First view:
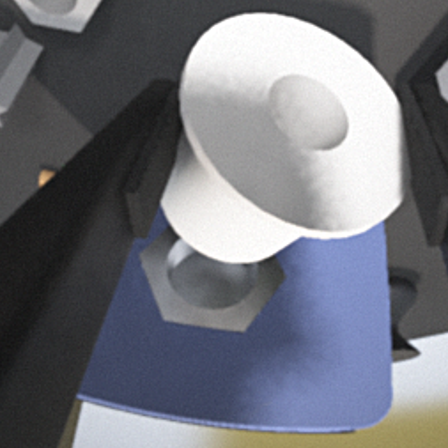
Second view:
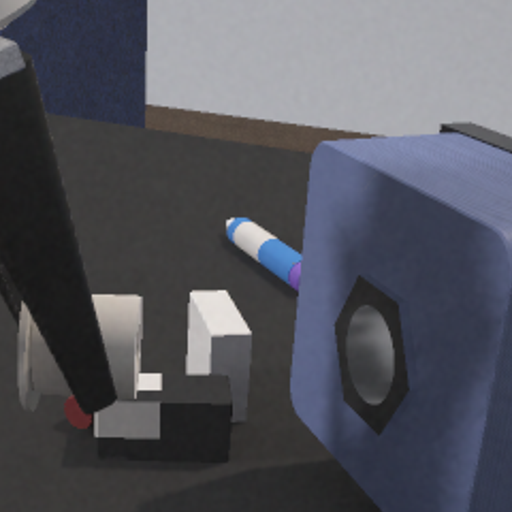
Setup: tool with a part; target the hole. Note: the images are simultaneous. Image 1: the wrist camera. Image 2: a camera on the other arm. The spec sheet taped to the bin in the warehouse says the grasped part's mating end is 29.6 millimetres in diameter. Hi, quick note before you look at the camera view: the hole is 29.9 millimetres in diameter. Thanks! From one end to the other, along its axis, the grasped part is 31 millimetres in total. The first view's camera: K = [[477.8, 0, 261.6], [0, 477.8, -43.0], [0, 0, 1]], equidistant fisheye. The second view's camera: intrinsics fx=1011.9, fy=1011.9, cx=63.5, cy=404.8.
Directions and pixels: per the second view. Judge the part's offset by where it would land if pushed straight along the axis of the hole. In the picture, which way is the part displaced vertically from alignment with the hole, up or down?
Up
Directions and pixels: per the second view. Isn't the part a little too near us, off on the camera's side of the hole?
Yes
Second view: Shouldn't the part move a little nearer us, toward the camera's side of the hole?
No
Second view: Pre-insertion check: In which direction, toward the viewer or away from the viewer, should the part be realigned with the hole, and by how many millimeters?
Away from the viewer, 1.1 mm
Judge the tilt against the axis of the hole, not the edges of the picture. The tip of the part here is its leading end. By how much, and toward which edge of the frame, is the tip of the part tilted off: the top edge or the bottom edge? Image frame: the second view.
9° toward the bottom edge
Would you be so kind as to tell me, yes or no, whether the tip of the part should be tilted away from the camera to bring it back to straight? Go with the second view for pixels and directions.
Yes
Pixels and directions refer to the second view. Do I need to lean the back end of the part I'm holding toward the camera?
Yes.
